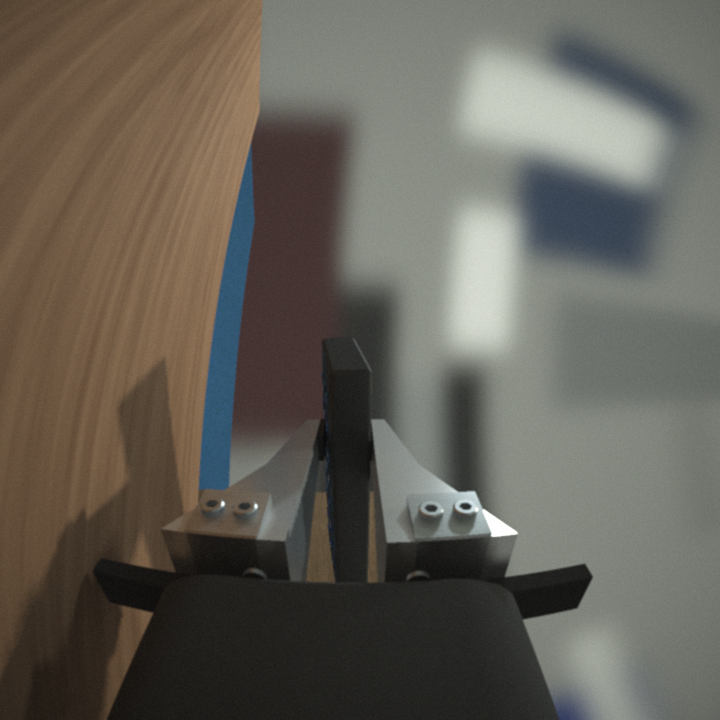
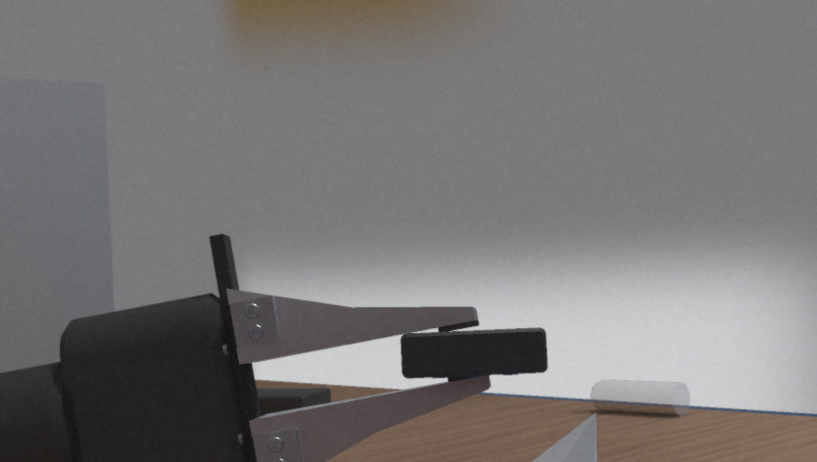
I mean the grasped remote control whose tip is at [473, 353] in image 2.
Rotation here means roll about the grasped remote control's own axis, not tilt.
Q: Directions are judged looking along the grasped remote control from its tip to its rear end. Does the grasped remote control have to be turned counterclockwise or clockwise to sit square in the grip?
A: Counterclockwise
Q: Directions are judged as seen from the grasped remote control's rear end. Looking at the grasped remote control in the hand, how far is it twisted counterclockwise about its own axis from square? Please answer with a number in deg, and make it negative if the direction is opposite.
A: +8
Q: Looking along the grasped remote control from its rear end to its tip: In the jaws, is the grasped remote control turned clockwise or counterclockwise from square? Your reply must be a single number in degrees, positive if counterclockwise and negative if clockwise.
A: +8
